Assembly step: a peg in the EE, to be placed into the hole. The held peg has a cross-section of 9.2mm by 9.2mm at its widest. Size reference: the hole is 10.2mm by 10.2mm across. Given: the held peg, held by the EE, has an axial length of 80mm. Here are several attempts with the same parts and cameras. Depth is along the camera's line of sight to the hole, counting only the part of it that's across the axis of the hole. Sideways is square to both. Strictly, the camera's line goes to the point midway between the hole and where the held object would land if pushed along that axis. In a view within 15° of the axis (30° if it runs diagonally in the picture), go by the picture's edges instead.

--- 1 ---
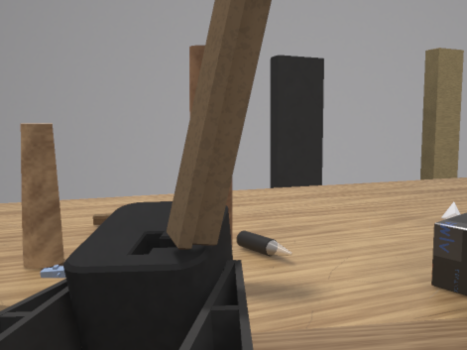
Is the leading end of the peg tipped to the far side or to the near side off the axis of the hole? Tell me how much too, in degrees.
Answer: 6 degrees to the near side
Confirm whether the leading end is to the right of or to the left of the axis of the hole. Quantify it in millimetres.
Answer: 6.5 mm right
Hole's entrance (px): (161, 241)

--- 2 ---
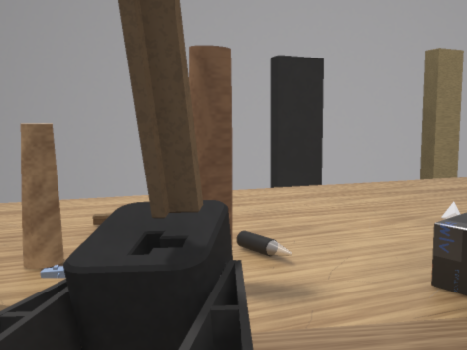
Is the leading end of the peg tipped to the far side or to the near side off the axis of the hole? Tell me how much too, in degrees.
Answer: 1 degree to the far side
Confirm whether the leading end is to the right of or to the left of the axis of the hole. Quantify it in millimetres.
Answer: 4.9 mm right
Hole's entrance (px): (161, 241)

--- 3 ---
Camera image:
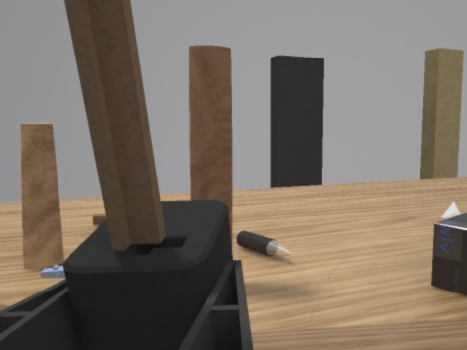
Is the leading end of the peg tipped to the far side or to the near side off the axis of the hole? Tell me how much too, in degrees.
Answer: 0 degrees
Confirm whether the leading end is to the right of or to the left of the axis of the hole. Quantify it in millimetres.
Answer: 3.8 mm left
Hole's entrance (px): (161, 241)

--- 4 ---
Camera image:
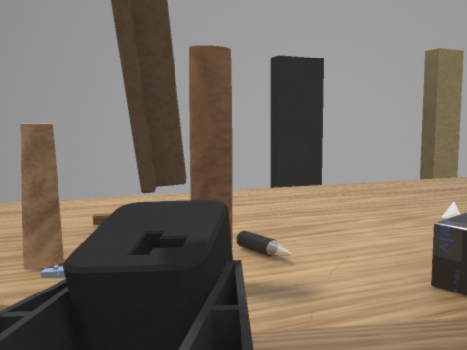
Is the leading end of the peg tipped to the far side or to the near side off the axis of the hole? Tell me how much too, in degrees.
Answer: 5 degrees to the far side
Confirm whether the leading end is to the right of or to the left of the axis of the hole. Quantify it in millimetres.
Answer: 2.6 mm right
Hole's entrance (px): (161, 241)

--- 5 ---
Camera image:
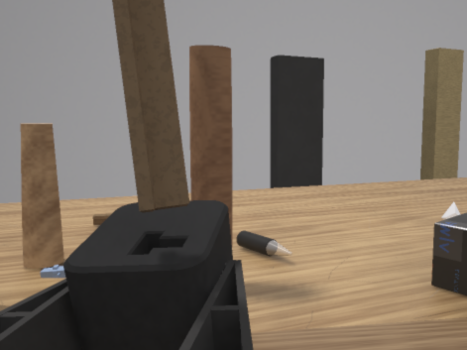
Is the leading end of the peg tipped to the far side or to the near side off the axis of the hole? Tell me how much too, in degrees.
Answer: 18 degrees to the near side
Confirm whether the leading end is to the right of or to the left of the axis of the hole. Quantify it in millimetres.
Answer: 2.1 mm right
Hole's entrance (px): (161, 241)

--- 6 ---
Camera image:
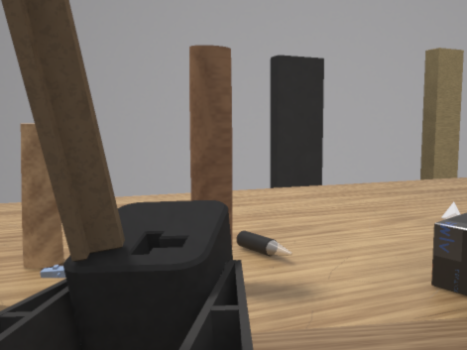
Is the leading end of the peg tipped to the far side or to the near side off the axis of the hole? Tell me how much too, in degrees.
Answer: 4 degrees to the near side
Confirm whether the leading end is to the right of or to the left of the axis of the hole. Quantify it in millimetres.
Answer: 12.1 mm left
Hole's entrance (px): (161, 241)
